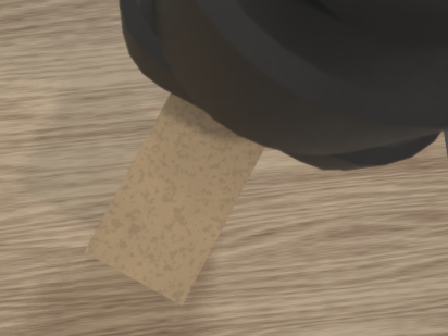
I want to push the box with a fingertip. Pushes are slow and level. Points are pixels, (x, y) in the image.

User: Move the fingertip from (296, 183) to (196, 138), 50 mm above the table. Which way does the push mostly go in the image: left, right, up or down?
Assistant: left

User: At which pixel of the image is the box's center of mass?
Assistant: (169, 196)

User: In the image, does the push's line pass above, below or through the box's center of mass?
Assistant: Above it

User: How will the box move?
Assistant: It slides, and turns counterclockwise by about 40° (seen from above).
